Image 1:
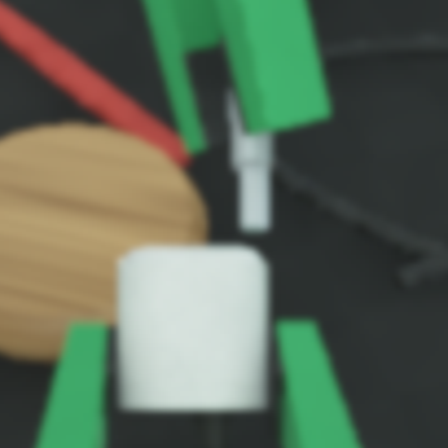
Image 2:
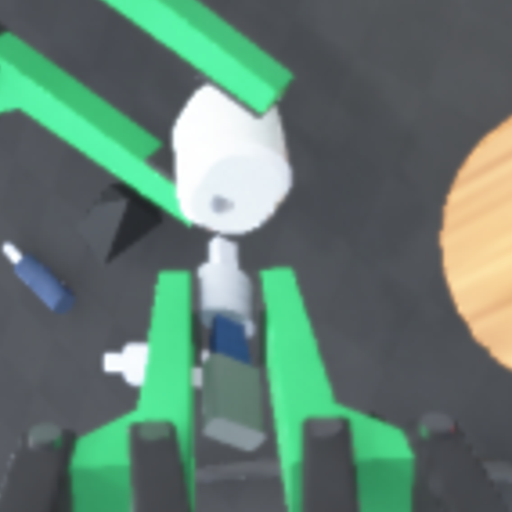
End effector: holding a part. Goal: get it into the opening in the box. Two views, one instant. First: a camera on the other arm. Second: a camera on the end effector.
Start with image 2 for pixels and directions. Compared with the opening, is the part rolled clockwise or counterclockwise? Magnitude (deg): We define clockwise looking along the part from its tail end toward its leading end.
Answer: Unclear from this view: probably between 31° clockwise and 8° counterclockwise. I'd look again from closer, or from another side.

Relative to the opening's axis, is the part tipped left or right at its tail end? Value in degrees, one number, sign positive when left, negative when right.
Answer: 2

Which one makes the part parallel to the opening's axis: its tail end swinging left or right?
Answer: right

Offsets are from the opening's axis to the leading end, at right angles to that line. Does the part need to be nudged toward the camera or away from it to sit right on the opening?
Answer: Toward it

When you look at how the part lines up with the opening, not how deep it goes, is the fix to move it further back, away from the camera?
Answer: No
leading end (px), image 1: (251, 228)
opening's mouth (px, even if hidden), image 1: (212, 253)
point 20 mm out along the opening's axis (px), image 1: (212, 127)
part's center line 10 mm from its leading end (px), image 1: (251, 166)
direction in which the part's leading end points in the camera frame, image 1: [-0.01, 0.99, -0.11]
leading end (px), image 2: (223, 244)
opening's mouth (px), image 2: (222, 204)
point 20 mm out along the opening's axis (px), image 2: (230, 271)
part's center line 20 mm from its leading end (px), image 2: (227, 314)
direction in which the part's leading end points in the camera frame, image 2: [0.00, -0.61, 0.79]
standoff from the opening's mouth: 4.4 mm
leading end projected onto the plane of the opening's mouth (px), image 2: (221, 230)
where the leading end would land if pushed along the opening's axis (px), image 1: (252, 255)
